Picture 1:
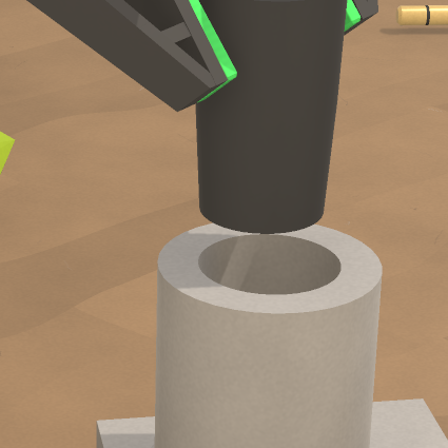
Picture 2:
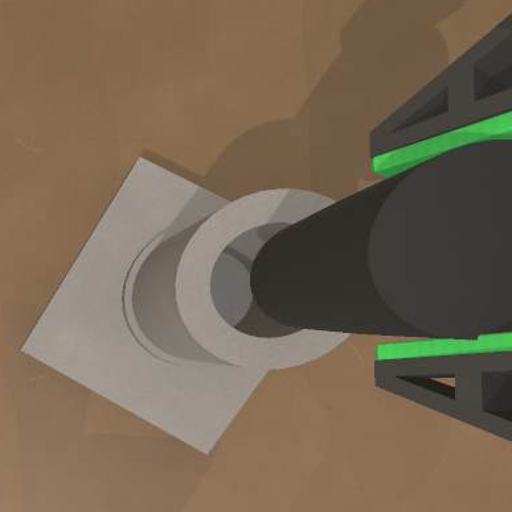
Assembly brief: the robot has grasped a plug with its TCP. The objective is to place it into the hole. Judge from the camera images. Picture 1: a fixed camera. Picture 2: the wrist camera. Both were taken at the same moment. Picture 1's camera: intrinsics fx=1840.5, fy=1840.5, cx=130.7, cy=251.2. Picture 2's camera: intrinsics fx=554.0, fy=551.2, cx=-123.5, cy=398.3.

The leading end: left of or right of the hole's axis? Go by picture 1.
Left

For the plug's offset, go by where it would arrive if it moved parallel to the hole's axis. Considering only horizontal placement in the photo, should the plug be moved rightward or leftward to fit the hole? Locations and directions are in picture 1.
It should be moved rightward.

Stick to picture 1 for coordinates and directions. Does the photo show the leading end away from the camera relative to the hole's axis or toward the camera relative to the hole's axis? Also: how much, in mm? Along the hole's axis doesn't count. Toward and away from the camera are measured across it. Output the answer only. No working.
1.6 mm away

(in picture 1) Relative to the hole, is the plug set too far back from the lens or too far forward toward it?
Too far back from the lens, 1.6 mm.

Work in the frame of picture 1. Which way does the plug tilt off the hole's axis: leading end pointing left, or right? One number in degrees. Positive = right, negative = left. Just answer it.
0
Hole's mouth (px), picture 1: [269, 263]
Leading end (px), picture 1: [261, 208]
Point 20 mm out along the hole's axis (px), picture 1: [274, 153]
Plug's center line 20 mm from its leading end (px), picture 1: [266, 96]
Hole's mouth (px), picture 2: [272, 280]
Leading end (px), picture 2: [309, 275]
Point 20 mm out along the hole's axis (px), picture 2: [327, 270]
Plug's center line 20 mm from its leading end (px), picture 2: [378, 262]
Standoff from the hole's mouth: 9.3 mm
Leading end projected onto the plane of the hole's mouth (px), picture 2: [285, 279]
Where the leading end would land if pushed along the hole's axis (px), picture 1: [259, 258]
